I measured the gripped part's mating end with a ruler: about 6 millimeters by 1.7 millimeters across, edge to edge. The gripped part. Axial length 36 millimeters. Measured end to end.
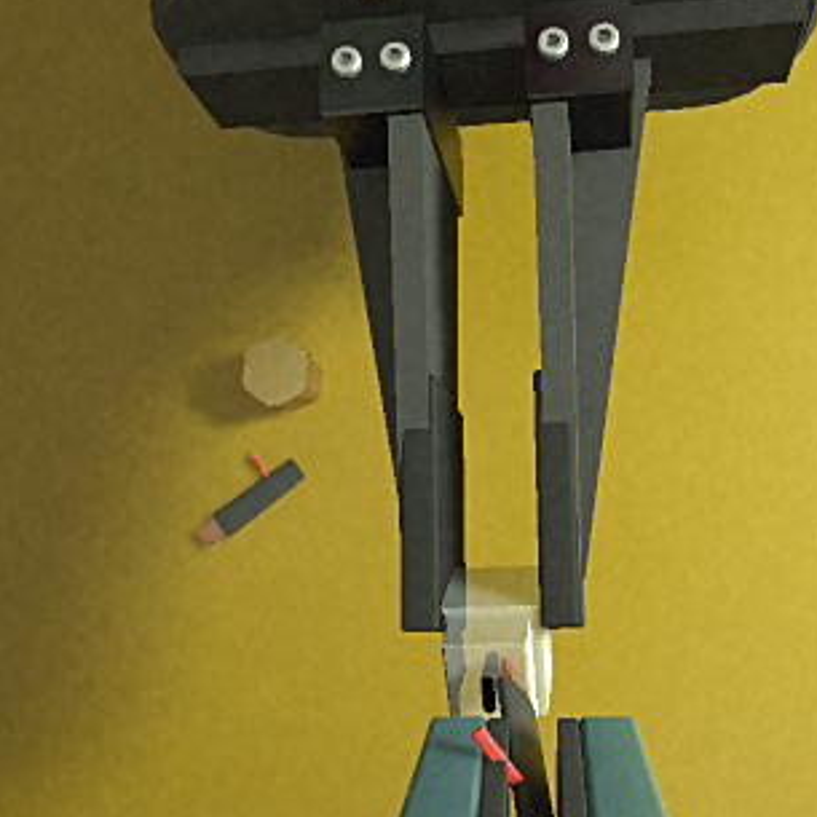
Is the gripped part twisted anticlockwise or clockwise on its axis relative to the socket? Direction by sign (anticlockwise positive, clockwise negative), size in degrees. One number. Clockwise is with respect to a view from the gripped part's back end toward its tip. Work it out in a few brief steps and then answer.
Across its tip, its midline runs from (506, 675) to (516, 669)
Matched to the socket, that would run from (505, 673) to (517, 672)
So it's rolled about 27° anticlockwise
So: 27
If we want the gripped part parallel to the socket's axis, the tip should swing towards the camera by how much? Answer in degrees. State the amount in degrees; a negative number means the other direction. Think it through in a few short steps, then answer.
Tip at (511, 672)
20 mm back along its center line: (526, 763)
If it were straight, that would be at (495, 764)
The difference has a component of 4.8 px nearer to the camera
At about 6.98 px/mm, that's 4.8 / 6.98 = 0.7 mm
Its back end leans asin(0.7 / 20) = 2° that way, so its tip points further from the camera
So: 2
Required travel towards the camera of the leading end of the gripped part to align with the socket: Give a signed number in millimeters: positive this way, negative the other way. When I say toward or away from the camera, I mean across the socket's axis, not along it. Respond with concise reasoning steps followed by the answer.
Tip at (511, 672), socket at (488, 695)
Gap along the axis ≈ 0.9 mm
Pushed straight in, it lands at (512, 669)
Its miss has a component of 29.7 px nearer to the camera
Scale that way ≈ 6.0 px/mm
Offset = 29.7 / 6.0 = 5.0 mm
So: -5.0
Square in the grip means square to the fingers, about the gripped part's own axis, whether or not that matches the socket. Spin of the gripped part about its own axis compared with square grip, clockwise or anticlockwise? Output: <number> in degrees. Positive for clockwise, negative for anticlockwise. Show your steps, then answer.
Across its tip, its midline runs from (506, 675) to (516, 669)
Square in the fingers, that would run from (505, 673) to (517, 672)
So it's rolled about 31° anticlockwise
So: -31
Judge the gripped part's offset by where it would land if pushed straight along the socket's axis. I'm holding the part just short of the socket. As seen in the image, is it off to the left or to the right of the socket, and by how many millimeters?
To the right, 2.7 mm
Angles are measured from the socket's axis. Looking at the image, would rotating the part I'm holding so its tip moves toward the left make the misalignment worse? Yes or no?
Yes
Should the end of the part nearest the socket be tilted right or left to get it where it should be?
right
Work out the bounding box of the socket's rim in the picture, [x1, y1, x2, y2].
[480, 676, 496, 713]
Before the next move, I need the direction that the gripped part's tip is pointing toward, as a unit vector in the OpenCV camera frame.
[-0.11, -0.34, 0.93]
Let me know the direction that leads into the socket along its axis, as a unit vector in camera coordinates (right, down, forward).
[0.07, -0.34, 0.94]
